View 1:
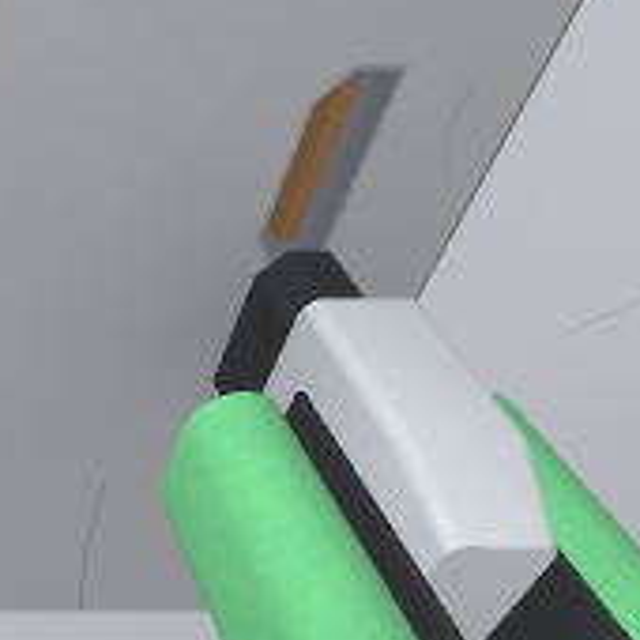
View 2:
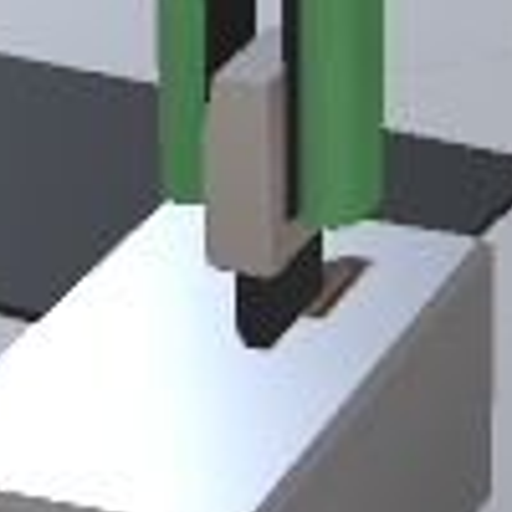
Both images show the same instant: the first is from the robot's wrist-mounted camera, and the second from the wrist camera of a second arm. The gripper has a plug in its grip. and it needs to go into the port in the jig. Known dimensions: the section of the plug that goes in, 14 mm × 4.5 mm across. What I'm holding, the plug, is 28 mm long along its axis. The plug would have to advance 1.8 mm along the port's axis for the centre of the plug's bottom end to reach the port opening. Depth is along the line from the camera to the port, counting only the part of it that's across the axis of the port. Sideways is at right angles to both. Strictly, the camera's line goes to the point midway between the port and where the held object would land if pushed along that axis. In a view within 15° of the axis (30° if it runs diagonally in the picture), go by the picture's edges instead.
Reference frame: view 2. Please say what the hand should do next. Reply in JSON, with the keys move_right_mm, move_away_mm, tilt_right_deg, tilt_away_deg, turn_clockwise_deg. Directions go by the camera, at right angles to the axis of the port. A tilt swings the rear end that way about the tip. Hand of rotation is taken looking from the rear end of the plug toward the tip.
{"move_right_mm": 5.2, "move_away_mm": 10.5, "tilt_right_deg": 0, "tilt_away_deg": 0, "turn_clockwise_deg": 0}
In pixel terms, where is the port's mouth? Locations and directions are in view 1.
(320, 174)
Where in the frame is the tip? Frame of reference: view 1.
(261, 328)
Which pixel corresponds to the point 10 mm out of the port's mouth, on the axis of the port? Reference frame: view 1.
(384, 252)
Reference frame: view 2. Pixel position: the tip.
(277, 318)
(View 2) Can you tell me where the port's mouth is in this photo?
(326, 285)
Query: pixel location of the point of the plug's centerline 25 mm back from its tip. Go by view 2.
(270, 87)
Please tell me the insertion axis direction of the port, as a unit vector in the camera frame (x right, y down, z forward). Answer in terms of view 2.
[0.03, 0.84, 0.54]
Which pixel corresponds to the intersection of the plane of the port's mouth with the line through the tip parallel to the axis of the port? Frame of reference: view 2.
(277, 333)
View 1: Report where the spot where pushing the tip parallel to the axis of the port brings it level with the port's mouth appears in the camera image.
(253, 315)
